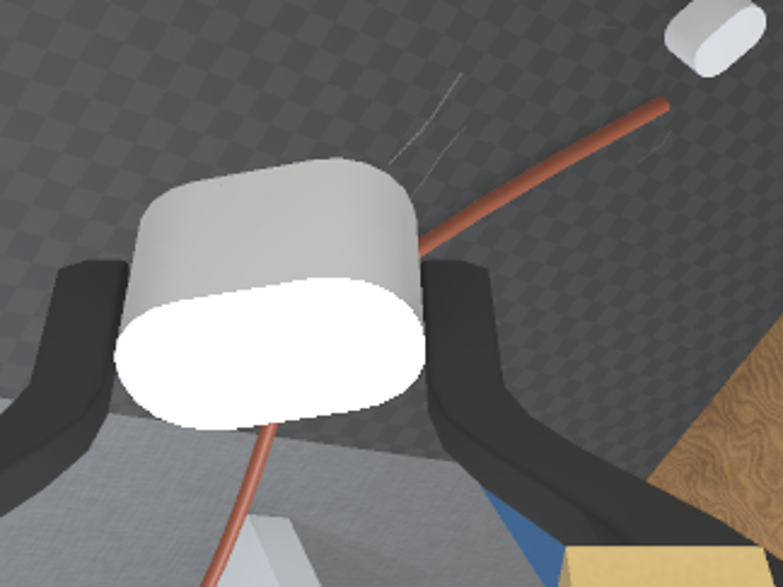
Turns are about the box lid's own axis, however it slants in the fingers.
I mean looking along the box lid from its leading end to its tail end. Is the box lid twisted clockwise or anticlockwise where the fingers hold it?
Clockwise
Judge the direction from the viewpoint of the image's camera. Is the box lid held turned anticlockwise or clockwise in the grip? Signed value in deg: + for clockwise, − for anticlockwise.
-13
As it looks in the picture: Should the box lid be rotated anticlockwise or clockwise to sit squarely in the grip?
Clockwise
